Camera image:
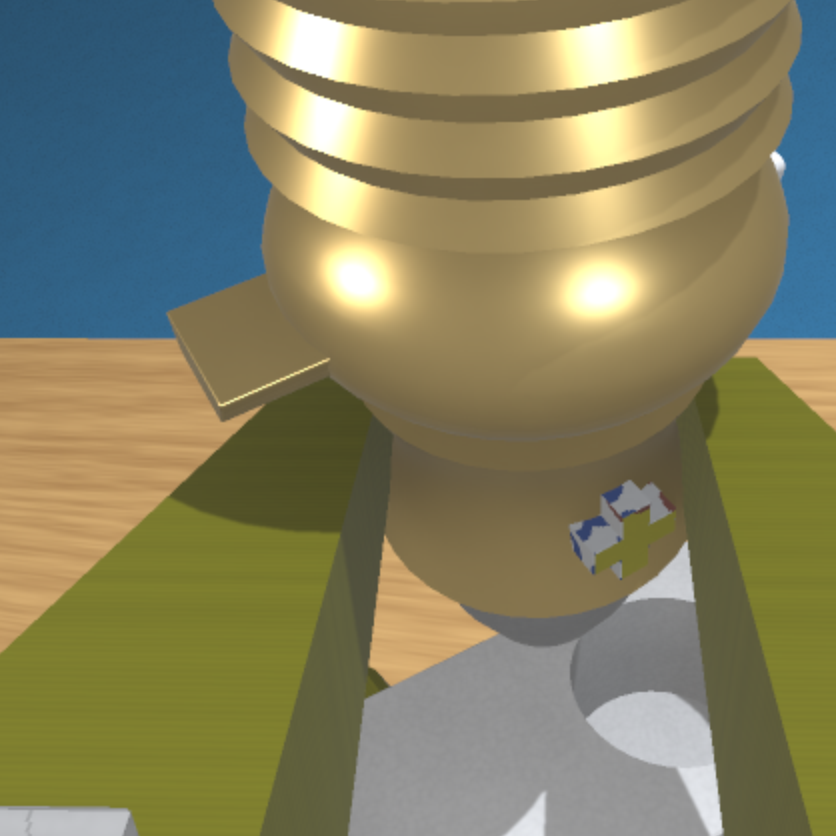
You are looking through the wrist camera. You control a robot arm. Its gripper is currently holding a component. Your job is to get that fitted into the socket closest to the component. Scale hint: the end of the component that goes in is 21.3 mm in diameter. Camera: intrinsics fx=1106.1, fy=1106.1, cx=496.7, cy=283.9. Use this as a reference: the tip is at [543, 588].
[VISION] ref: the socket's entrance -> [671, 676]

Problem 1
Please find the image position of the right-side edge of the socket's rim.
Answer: [774, 685]
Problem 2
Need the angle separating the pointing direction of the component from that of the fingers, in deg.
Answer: 83 deg
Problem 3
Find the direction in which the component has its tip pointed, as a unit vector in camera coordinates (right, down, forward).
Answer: [0.06, 0.77, 0.64]
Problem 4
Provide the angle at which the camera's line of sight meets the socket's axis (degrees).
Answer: 39 deg
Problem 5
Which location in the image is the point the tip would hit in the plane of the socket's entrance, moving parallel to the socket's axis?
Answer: [542, 686]
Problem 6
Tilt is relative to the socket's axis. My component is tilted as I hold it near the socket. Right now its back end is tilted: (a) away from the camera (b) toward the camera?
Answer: b
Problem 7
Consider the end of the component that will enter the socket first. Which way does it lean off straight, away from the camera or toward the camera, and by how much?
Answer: Away from the camera, 8°
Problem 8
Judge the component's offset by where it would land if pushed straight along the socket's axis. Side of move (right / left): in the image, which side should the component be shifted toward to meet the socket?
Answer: Right
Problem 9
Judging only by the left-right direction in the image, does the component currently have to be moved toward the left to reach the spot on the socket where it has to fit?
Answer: No
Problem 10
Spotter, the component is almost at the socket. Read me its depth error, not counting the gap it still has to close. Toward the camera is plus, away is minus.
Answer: +3 mm
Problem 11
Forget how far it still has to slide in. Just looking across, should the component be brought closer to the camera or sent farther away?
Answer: farther away
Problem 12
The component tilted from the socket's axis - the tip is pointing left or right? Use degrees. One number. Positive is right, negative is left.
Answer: 1
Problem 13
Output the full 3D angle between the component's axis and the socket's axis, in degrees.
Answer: 8 deg
